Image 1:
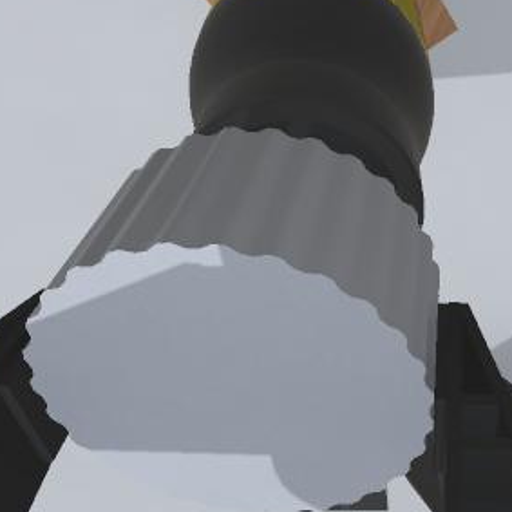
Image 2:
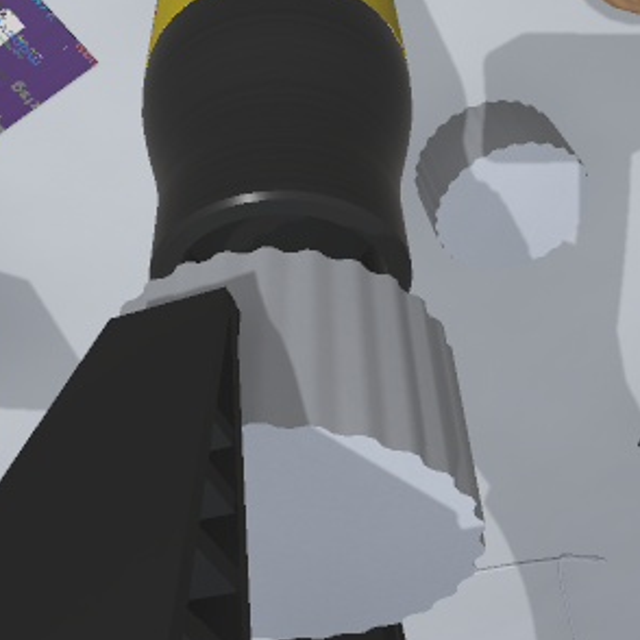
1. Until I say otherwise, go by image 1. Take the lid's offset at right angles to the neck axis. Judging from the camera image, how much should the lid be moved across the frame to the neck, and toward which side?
2.5 mm toward the right

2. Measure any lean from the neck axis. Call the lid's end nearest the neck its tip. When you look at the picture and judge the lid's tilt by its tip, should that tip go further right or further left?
The tip should go further left.

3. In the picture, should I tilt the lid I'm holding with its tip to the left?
Yes

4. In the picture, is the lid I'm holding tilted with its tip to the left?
No
